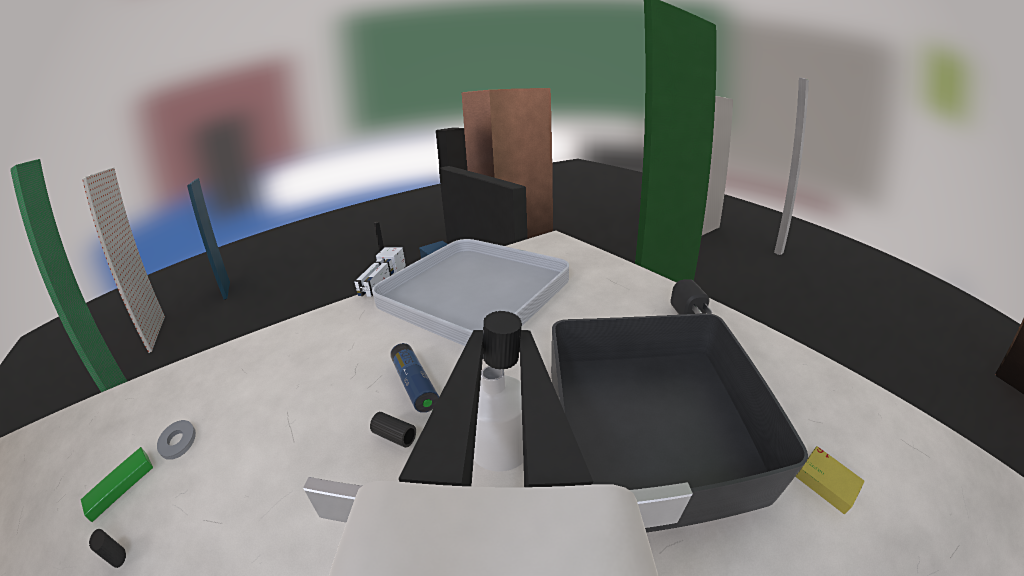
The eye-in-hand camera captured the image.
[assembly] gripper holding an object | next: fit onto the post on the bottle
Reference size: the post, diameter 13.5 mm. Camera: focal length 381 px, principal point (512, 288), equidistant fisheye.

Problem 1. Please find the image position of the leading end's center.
(500, 357)

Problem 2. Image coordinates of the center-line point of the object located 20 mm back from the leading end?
(502, 329)

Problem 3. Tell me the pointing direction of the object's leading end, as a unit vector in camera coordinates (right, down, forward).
[-0.06, 0.84, 0.53]

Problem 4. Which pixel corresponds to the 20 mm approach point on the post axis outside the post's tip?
(489, 345)

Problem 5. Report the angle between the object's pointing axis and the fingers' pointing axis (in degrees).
80.2 degrees

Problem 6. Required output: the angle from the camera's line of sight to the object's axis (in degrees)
47.4 degrees

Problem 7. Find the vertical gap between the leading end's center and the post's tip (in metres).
0.0094 m

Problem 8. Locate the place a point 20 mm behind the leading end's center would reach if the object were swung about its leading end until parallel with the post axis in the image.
(498, 327)

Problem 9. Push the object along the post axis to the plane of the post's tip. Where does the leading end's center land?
(501, 369)

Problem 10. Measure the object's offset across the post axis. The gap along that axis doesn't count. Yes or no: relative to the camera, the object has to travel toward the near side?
Yes

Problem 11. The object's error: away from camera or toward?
Away from the camera.

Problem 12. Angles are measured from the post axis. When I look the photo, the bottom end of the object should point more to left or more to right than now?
right

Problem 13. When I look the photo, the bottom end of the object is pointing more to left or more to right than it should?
left

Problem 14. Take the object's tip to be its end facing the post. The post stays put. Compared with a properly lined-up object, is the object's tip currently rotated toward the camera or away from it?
The tip is rotated 3.6° away from the camera.

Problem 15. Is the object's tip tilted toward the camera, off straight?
No.
